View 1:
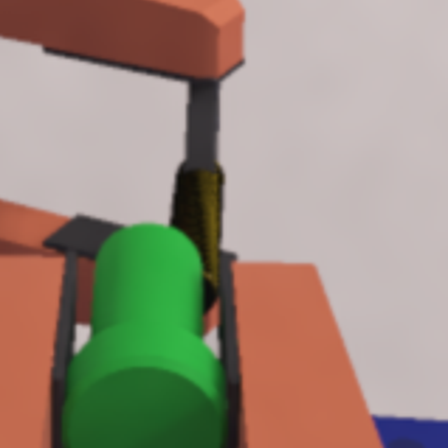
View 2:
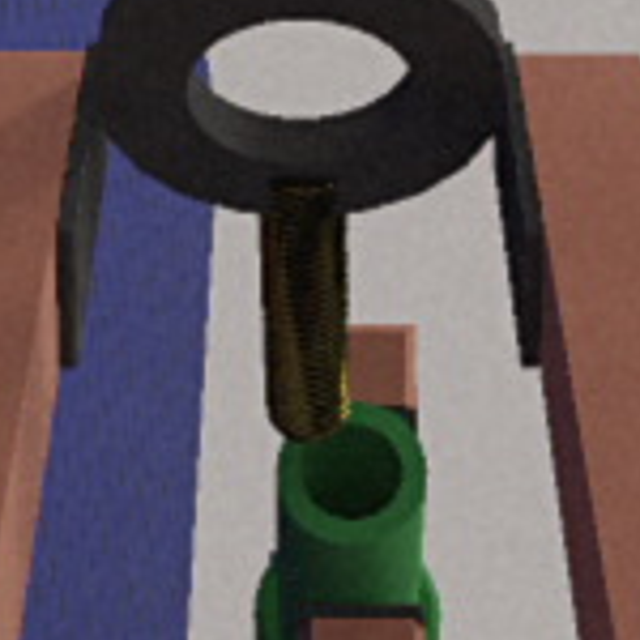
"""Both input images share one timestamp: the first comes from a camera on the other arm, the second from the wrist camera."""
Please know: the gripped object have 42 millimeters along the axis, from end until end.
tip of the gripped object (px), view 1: [189, 294]
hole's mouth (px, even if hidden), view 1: [148, 270]
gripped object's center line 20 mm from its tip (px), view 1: [198, 195]
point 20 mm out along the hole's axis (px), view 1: [150, 170]
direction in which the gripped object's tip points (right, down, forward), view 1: [-0.07, 0.28, -0.96]
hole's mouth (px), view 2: [351, 471]
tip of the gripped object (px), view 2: [306, 408]
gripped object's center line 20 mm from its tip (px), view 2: [303, 204]
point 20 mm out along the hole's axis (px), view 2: [357, 288]
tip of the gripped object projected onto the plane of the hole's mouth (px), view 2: [306, 415]
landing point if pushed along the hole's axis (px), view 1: [189, 299]
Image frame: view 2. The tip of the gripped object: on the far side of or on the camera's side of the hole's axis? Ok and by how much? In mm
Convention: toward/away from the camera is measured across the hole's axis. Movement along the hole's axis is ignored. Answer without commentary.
3.4 mm to the far side
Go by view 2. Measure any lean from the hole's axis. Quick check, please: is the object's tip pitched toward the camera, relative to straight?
Yes
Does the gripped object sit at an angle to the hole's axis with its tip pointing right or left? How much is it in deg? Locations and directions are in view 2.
1° right
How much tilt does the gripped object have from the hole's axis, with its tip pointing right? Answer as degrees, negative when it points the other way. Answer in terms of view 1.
-3
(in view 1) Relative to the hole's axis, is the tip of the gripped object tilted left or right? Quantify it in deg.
3° left
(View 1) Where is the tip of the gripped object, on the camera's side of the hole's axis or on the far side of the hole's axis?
far side
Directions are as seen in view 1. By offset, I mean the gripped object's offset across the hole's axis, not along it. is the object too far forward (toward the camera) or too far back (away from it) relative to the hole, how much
too far back, 2.7 mm
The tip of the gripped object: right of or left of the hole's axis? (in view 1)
right
